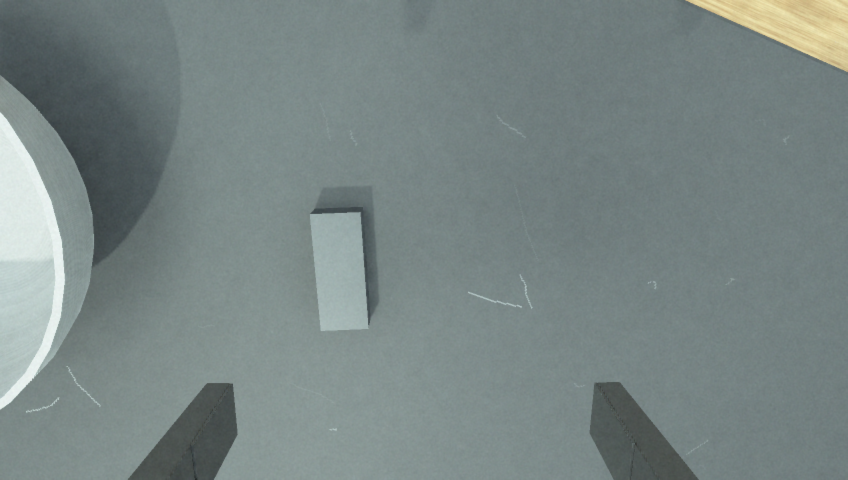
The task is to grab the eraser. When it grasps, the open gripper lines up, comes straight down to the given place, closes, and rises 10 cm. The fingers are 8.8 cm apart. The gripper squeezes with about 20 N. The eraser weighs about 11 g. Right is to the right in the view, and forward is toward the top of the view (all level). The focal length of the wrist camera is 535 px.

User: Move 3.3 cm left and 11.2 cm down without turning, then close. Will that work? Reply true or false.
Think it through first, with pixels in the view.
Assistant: Open fingertips: (242, 267) and (438, 268)
Their height above the table: 0.7 cm
Way in: clear.
The fingers overlap it by 0.4 cm from their tips.
Width at the pads: 2.1 cm
Once gripped, the pads press on it head-on.
Weight: about 11 g
Center of mass: (341, 269), 0.1 cm horizontally from the middle of where it's gripped
The pads can hold that.
Answer: true

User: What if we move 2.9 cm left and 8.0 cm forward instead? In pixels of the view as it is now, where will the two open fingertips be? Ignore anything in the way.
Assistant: (57, 68) and (483, 71)

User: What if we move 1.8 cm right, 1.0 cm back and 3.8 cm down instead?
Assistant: (334, 369) and (608, 368)
